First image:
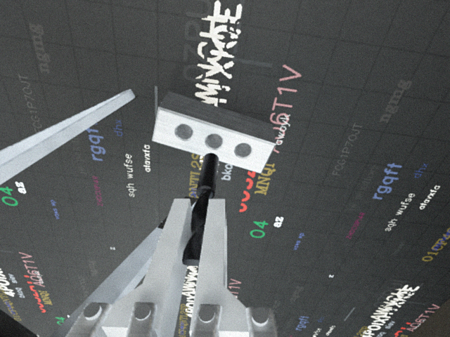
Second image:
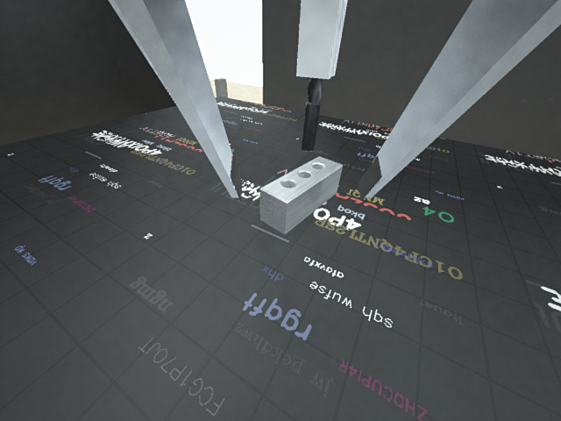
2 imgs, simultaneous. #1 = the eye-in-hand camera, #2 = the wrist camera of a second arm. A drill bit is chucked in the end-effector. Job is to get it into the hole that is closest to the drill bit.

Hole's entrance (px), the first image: (214, 141)
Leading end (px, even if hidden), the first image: (211, 158)
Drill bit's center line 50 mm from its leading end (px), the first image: (201, 216)
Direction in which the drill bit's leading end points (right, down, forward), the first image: [0.05, -0.57, 0.82]
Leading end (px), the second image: (307, 149)
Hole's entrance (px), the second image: (304, 174)
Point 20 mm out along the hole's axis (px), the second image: (307, 151)
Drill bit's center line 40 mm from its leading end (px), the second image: (314, 92)
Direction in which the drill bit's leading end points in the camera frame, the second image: [-0.04, 0.79, 0.61]
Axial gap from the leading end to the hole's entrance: 0.021 m
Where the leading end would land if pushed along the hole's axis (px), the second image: (304, 174)
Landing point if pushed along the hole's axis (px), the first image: (214, 141)
